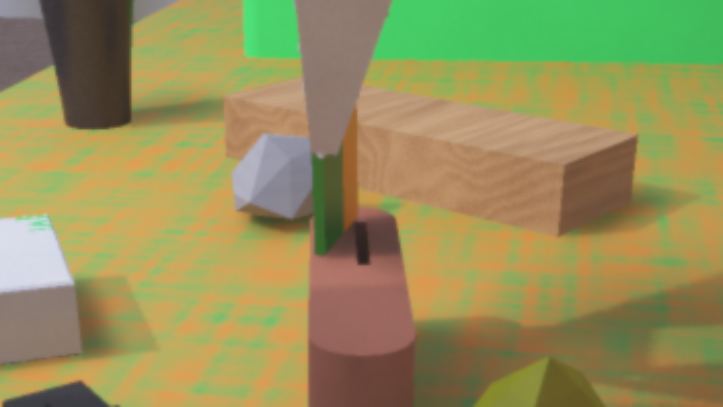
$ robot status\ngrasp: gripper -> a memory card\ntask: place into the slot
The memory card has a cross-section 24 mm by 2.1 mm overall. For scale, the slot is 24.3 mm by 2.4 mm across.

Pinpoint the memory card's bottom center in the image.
x=337, y=235
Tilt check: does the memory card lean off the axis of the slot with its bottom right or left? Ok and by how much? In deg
1° right
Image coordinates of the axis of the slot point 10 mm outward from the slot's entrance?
x=362, y=191
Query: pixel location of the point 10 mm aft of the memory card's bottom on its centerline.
x=336, y=184
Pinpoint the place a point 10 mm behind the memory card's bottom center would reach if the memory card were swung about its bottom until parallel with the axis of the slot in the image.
x=337, y=184
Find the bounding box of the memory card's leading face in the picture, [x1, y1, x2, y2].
[314, 215, 358, 256]
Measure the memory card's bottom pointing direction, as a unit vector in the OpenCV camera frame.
[0.03, 0.88, 0.47]
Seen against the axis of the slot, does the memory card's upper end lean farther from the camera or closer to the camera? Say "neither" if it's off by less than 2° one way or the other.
neither
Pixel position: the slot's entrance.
x=361, y=242
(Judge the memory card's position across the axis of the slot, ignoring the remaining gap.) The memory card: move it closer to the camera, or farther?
Closer
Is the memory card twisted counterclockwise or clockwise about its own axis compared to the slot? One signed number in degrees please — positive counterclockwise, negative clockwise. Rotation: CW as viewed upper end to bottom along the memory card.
-16
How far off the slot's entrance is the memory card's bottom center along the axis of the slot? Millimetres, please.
0.5 mm
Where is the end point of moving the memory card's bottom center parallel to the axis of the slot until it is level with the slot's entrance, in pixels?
x=337, y=237
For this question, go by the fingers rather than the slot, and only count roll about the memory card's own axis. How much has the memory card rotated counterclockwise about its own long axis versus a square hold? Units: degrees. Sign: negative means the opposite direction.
-16
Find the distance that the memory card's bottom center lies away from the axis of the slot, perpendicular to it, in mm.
5.5
